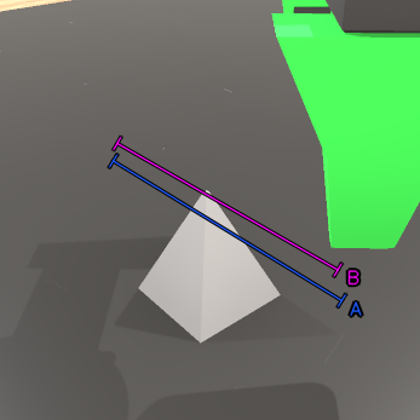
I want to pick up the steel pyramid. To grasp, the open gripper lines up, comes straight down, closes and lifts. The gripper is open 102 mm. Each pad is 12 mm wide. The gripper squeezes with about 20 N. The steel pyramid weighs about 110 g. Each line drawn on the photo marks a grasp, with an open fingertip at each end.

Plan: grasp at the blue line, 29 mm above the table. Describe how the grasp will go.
It's held firmly, and lifts cleanly.
